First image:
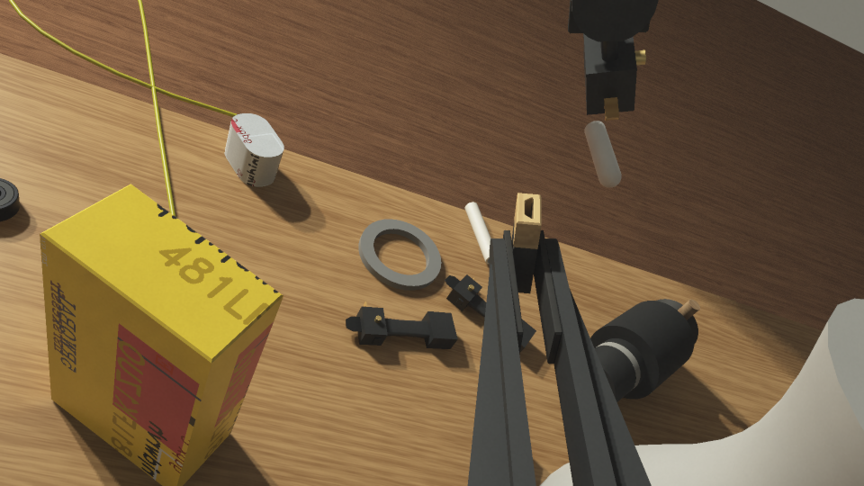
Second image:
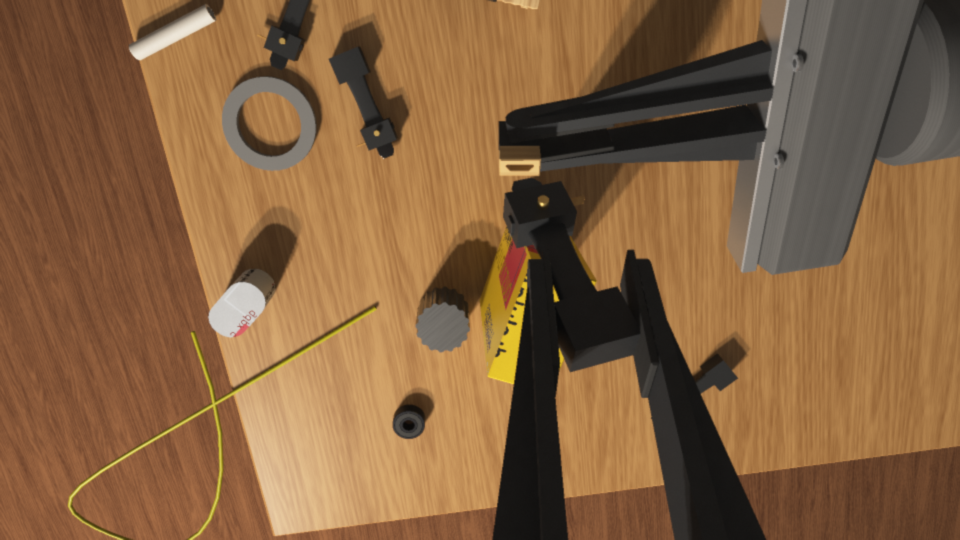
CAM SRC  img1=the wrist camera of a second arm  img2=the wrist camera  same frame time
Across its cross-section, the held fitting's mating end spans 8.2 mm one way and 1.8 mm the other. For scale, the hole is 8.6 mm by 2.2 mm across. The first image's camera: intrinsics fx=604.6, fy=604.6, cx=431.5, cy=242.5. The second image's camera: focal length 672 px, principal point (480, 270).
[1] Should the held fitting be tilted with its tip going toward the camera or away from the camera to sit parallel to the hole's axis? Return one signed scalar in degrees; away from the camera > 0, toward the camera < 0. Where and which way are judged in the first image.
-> -19
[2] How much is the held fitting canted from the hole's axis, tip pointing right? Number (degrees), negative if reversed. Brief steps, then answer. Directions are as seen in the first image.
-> Tip at (607, 110)
10 mm back along its center line: (608, 75)
If it were straight, that would be at (617, 66)
The difference has a component of 7.8 px left
At about 5.04 px/mm, that's 7.8 / 5.04 = 1.5 mm
Its tail end leans asin(1.5 / 10) = 9° that way, so its tip points right
So: 9
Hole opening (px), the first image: (529, 207)
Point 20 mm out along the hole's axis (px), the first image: (539, 136)
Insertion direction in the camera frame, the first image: [-0.01, 0.76, 0.65]
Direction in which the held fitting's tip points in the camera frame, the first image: [0.22, 0.54, 0.81]
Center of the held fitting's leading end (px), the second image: (522, 180)
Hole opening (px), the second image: (520, 168)
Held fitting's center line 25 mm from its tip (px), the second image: (557, 252)
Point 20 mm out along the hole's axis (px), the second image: (522, 206)
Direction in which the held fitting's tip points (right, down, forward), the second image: [-0.30, -0.77, 0.57]
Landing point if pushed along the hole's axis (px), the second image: (518, 128)
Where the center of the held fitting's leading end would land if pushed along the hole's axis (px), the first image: (585, 210)
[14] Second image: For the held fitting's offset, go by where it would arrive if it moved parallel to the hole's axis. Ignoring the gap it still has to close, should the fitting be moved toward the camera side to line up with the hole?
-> No
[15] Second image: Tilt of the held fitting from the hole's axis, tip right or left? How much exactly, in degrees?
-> 16 degrees left
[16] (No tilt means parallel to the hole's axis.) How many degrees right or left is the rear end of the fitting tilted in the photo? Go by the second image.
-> 16° right.
